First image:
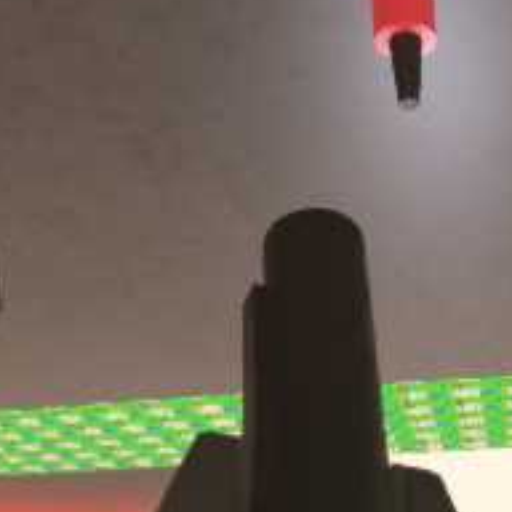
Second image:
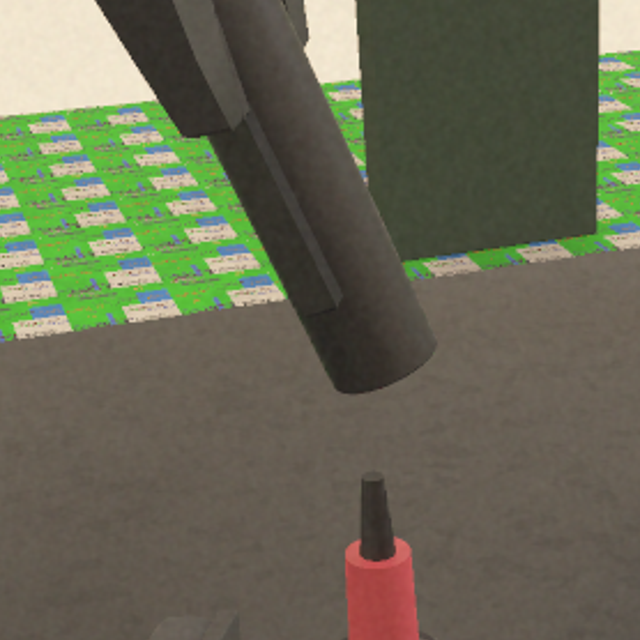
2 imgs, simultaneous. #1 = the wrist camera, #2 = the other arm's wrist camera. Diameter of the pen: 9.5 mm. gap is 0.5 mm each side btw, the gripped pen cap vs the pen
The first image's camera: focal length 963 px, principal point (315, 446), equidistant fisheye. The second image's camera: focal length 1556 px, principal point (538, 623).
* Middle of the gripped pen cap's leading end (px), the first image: (313, 244)
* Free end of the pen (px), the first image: (409, 104)
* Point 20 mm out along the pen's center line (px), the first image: (416, 236)
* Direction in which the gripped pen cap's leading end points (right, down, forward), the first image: [-0.05, -0.82, 0.57]
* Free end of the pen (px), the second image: (372, 476)
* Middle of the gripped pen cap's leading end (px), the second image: (386, 364)
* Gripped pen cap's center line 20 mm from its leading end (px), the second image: (307, 202)
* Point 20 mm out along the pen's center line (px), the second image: (361, 326)
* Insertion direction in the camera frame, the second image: [0.01, 0.84, 0.54]
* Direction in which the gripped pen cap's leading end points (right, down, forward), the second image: [0.36, 0.77, 0.53]
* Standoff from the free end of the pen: 20.4 mm
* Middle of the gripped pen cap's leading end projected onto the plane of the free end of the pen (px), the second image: (396, 523)
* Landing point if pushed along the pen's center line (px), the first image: (313, 110)
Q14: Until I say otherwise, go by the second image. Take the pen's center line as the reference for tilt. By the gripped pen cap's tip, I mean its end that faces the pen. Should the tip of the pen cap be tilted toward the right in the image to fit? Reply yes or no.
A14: no
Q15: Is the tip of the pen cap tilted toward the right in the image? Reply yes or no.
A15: yes
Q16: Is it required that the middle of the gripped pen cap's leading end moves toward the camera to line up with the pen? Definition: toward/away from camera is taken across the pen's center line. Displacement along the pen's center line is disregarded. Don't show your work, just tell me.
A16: No
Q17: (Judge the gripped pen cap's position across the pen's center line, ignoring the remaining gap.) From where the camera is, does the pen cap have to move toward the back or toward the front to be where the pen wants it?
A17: back
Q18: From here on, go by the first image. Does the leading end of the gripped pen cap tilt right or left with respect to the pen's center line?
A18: Left
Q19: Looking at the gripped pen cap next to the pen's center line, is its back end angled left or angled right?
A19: Right
